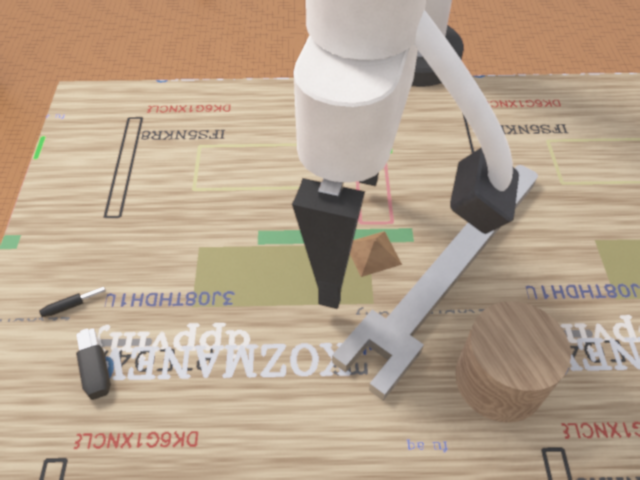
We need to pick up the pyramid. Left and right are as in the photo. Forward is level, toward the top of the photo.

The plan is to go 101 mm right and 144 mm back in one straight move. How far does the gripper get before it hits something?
About 162 mm
